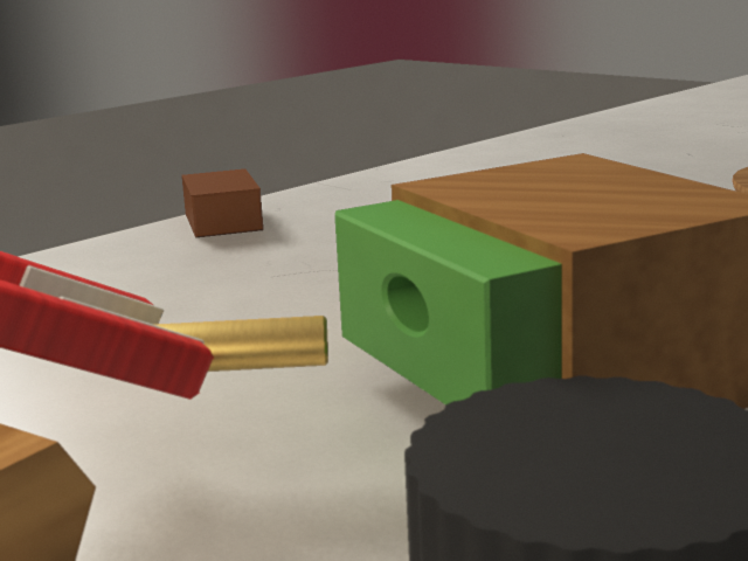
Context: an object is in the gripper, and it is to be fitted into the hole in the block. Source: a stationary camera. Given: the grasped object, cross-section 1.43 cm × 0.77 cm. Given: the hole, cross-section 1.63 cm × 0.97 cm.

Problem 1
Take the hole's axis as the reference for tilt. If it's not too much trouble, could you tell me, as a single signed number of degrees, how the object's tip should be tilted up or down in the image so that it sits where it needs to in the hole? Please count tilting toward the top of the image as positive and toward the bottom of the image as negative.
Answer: +9.3°
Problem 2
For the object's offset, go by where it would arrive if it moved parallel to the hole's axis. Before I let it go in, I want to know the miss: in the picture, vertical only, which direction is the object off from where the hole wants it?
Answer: Down
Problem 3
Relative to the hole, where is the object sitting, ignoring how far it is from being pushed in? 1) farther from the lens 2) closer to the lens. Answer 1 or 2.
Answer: 1
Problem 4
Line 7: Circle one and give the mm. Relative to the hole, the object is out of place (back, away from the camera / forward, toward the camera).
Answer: Back, away from the camera, 1 mm
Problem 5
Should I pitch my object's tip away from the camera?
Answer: Yes.
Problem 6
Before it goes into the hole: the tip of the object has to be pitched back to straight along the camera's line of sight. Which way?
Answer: Away from the lens
